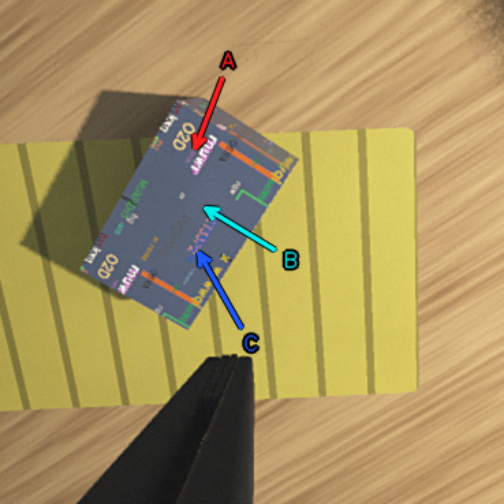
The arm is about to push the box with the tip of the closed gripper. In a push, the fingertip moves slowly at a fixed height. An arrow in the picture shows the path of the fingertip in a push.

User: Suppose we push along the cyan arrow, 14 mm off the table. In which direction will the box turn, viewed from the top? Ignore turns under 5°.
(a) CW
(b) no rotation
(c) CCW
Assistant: b
